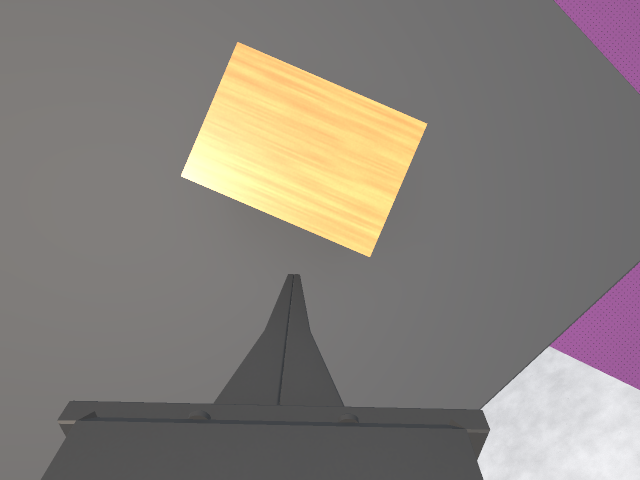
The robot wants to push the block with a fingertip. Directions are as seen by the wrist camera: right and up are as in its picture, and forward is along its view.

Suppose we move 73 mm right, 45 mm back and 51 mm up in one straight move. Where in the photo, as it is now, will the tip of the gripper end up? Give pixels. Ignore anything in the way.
[547, 114]

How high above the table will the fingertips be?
99 mm

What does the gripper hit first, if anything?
The block
